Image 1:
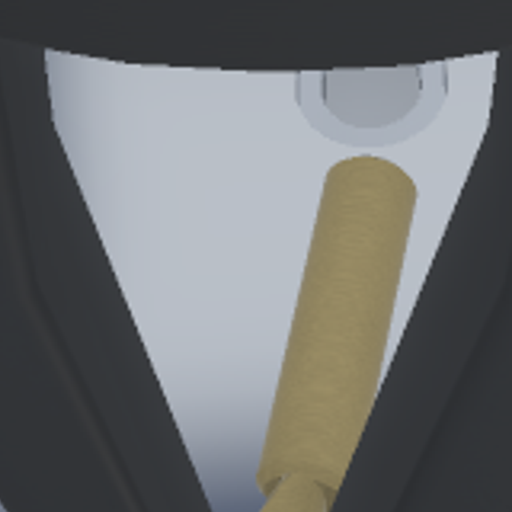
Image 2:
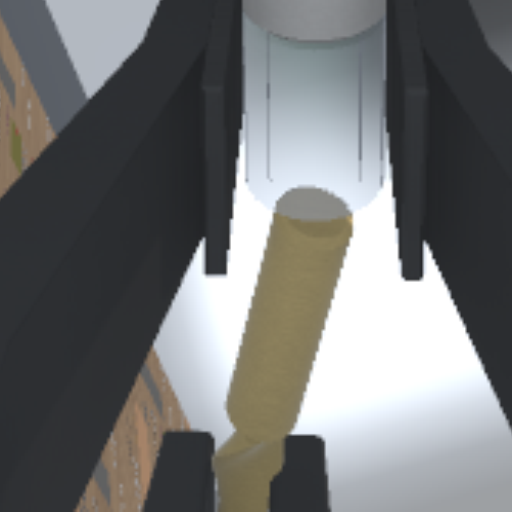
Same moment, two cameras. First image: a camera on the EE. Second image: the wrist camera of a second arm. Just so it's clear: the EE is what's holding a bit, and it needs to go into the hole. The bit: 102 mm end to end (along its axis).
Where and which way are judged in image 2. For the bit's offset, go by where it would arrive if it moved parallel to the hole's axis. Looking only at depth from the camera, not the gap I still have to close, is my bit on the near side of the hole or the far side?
It's on the far side.

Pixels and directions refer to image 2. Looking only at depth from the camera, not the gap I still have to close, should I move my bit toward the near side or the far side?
Toward the near side.

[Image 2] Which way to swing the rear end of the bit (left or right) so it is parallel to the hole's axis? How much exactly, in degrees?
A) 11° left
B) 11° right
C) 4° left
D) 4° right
B

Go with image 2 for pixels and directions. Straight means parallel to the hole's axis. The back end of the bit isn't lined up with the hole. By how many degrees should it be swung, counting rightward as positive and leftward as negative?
+11°

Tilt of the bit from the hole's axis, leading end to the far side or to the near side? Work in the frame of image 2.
near side
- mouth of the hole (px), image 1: [371, 88]
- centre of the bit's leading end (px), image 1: [372, 182]
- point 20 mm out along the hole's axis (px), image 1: [376, 205]
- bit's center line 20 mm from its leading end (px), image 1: [343, 312]
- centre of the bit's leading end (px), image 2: [316, 211]
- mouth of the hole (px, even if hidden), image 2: [314, 173]
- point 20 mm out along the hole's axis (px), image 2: [314, 287]
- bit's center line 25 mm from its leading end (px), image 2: [284, 326]
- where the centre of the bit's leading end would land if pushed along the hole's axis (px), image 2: [316, 150]
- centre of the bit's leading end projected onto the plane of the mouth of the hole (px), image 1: [369, 120]
